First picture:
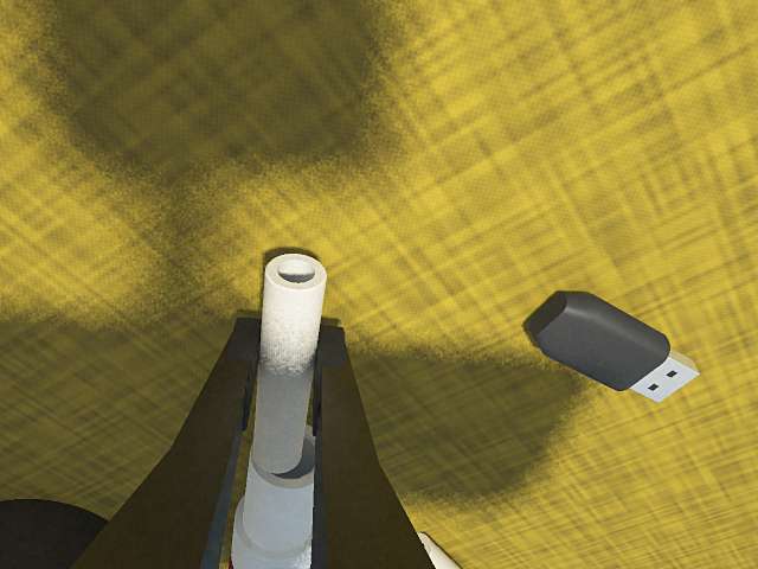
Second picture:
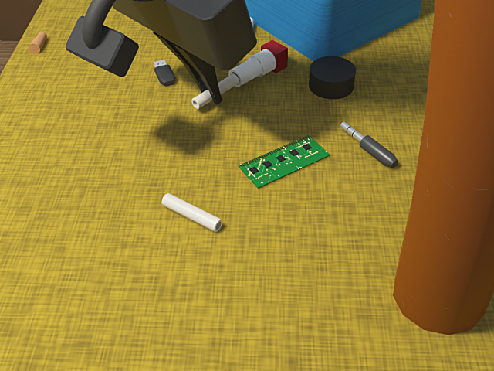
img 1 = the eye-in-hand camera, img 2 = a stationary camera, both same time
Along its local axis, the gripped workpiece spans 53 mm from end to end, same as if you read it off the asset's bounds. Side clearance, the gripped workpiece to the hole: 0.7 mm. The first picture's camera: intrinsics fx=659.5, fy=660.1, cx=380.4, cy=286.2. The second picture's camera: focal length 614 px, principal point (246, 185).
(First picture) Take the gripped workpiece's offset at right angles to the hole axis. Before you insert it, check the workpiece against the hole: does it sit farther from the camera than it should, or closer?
Closer

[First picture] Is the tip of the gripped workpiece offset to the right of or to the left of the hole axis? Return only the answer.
left

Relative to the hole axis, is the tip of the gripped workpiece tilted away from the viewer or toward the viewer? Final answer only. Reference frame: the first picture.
toward
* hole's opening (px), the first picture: (290, 453)
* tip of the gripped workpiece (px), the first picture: (277, 453)
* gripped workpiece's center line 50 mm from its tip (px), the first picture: (295, 283)
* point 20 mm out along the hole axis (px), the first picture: (300, 398)
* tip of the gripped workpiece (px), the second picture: (235, 78)
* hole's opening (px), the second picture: (234, 78)
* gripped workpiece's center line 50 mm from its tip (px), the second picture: (197, 102)
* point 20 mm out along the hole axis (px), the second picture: (219, 86)
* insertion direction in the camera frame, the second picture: [0.73, -0.49, 0.47]
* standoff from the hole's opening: 2.4 mm
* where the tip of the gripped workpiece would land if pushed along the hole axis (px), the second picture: (236, 77)
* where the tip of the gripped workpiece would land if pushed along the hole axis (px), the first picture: (276, 459)
